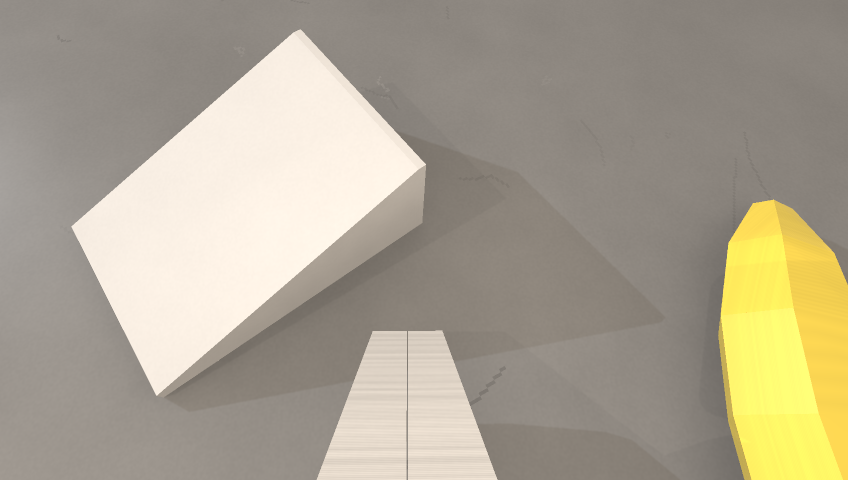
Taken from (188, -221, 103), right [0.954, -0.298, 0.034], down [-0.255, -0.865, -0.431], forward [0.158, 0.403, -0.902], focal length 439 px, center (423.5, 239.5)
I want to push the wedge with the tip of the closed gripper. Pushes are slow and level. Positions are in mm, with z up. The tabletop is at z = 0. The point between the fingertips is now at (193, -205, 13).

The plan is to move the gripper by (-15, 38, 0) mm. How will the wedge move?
It slides along with almost no turn.
